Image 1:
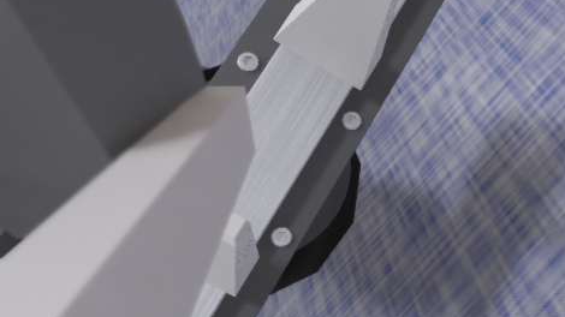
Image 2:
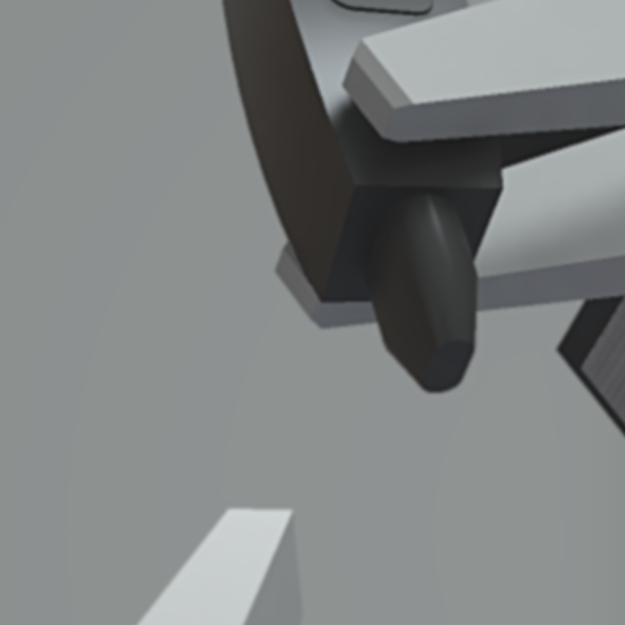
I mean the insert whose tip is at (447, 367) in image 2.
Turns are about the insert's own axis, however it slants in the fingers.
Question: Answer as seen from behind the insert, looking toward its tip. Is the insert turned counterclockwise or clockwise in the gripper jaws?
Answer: clockwise
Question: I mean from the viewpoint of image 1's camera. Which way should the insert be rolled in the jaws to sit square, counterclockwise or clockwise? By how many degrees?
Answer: 6 degrees counterclockwise
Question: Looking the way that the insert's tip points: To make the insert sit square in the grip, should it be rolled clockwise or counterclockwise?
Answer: counterclockwise
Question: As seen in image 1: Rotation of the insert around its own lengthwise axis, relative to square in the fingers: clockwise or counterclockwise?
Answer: clockwise
